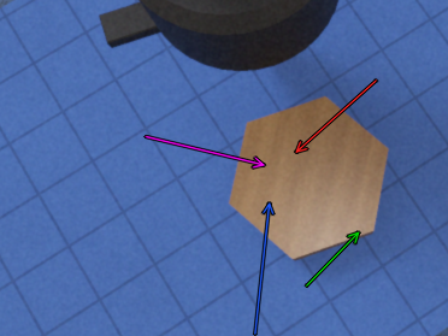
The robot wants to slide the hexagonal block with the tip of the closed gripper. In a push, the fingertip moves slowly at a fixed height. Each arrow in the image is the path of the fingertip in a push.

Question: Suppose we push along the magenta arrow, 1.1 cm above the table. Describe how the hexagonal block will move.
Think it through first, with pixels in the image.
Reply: The push goes from (145, 136) to (263, 164).
In the image, it goes mostly right.
The center of mass is at (310, 178).
The push's line passes through the center of mass.
Pushing right, through the center of mass, slides it with almost no turn.
Answer: It slides along with almost no turn.
